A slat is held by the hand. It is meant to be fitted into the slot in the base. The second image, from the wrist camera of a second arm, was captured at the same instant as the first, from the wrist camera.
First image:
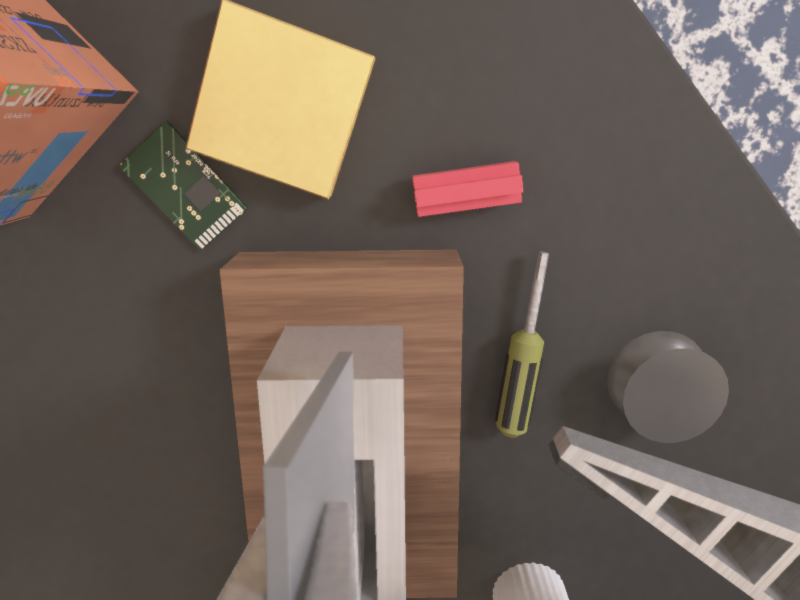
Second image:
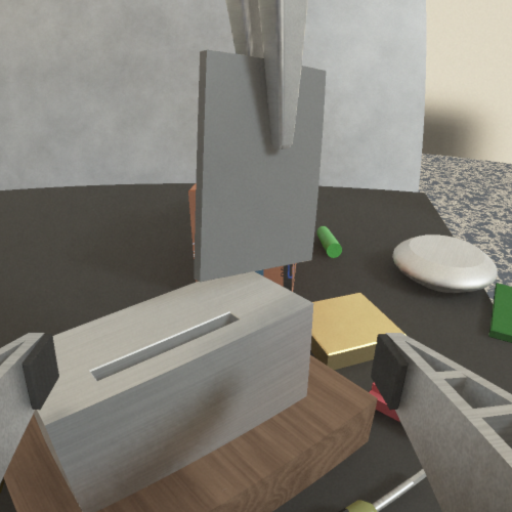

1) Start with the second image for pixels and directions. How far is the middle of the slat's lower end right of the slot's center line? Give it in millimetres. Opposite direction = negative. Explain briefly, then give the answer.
Leading end at (258, 268), slot at (168, 343)
Gap along the axis ≈ 11.6 mm
Pushed straight in, it lands at (258, 298)
Its miss has a component of 92.2 px right
Scale that way ≈ 3.1 px/mm
Offset = 92.2 / 3.1 = 29.7 mm
Answer: 29.7
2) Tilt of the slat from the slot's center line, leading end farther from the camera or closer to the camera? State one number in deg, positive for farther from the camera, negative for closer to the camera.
-7
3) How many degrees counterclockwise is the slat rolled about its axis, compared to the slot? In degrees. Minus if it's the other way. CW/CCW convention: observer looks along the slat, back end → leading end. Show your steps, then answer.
Across its leading end, its midline runs from (196, 280) to (308, 259)
Matched to the slot, that would run from (197, 281) to (307, 258)
So it's rolled about 1° clockwise
Answer: -1
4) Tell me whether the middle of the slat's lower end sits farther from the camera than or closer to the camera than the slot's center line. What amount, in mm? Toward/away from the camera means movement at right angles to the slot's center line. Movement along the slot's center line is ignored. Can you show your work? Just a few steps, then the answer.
The second image: leading end at (258, 268), slot at (168, 343)
The first image: leading end at (347, 442), slot at (366, 534)
Let g be the gap along the axis, d the offset away from the second image's camera, and s the offset to the right in the second image
s ≈ 29.7 mm
In the second image it looks 20.5 mm out along the axis: 0.82 g + 0.57 d - 0.08 s = 20.5
In the first image it looks -6.8 mm across the axis (right is positive): -0.88 d + 0.47 s = -6.8
Solving: g = 11.5 mm, d = 23.6 mm
Answer: Farther, 23.6 mm
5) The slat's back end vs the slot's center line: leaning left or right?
Right
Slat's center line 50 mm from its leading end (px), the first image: (305, 553)
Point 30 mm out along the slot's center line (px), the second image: (157, 252)
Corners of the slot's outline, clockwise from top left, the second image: (90, 370), (229, 312), (240, 318), (97, 380)
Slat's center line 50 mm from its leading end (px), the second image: (266, 116)
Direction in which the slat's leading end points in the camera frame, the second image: [-0.03, 0.93, 0.37]
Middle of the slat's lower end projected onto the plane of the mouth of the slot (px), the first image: (350, 420)
